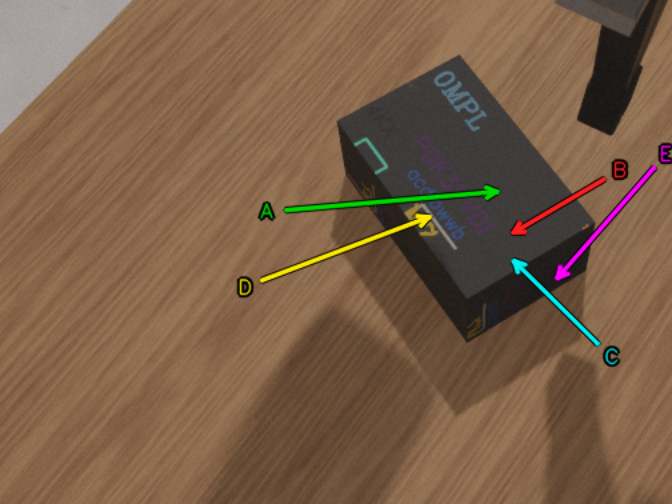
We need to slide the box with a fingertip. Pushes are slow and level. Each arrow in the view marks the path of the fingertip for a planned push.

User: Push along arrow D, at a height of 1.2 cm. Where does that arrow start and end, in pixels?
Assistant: From [261, 280] to [429, 217]

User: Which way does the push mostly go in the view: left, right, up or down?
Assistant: right

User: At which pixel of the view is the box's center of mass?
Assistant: [463, 196]

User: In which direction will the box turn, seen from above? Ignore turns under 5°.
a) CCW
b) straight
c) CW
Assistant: b
